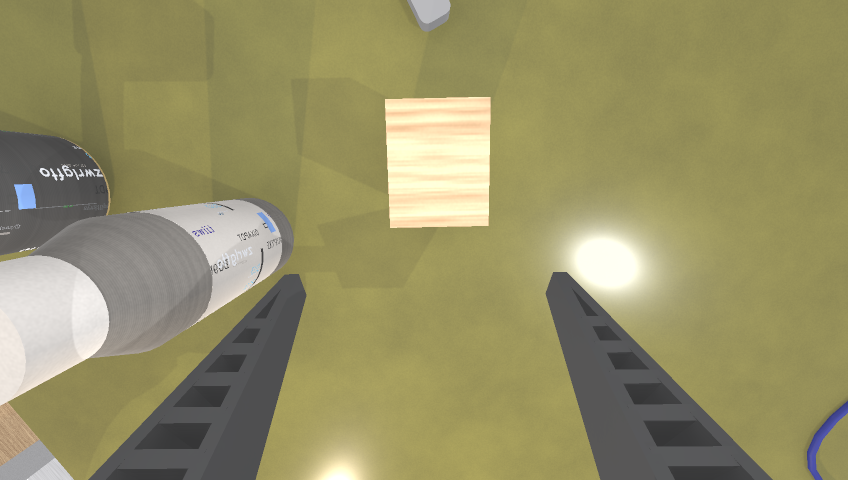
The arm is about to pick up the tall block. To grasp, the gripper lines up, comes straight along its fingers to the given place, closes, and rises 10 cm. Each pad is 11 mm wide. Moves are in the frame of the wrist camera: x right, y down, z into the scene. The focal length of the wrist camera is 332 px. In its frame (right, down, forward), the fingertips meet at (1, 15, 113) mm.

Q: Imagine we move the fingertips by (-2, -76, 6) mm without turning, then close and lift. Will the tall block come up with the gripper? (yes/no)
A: yes
